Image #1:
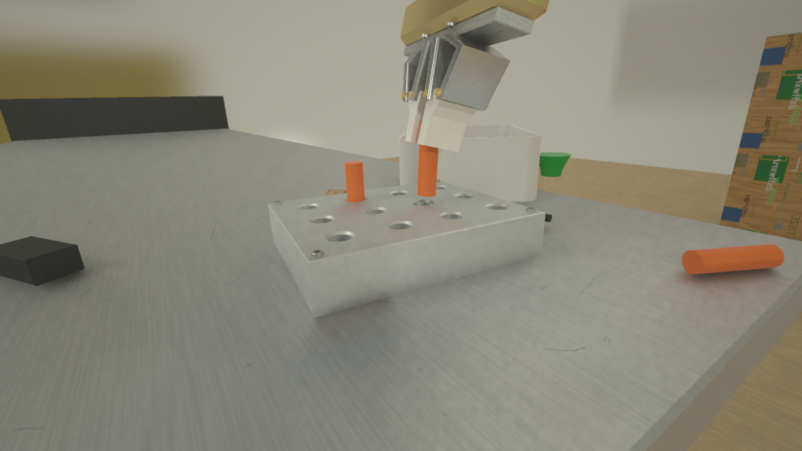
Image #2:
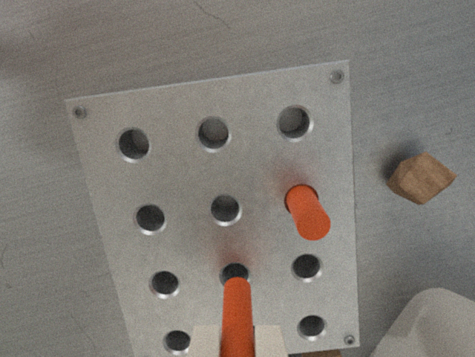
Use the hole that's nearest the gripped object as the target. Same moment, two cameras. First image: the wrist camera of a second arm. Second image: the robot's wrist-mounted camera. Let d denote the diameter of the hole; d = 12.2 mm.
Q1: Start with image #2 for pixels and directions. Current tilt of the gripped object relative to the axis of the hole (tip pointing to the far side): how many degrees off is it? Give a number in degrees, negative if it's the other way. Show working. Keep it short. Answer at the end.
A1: Tip at x=237, y=288
30 mm back along its center line: x=237, y=342
If it were straight, that would be at x=237, y=338
The difference has a component of 4.5 px to the far side
At about 2.29 px/mm, that's 4.5 / 2.29 = 2.0 mm
Its rear end leans asin(2.0 / 30) = 4° that way, so its tip points to the near side
=> -4

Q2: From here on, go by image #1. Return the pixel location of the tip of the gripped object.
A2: x=426, y=194

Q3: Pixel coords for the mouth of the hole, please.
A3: x=422, y=202

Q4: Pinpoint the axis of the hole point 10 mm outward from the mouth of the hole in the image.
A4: x=422, y=187

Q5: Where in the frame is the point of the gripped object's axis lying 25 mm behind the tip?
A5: x=428, y=154

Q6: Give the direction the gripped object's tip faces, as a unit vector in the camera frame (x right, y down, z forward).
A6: [-0.03, 0.96, 0.29]

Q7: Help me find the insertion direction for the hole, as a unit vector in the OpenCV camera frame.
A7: [0.03, 0.95, 0.31]

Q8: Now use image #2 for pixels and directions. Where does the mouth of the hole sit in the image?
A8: x=235, y=276

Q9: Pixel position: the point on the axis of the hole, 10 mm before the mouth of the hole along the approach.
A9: x=235, y=289

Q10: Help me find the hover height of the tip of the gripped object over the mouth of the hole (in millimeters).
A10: 4.6 mm

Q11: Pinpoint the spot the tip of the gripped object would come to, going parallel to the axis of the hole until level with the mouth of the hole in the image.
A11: x=237, y=282

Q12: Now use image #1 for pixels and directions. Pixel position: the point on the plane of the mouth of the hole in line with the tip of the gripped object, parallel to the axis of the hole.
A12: x=426, y=201

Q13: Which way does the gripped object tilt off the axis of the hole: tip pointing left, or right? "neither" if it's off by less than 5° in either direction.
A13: neither
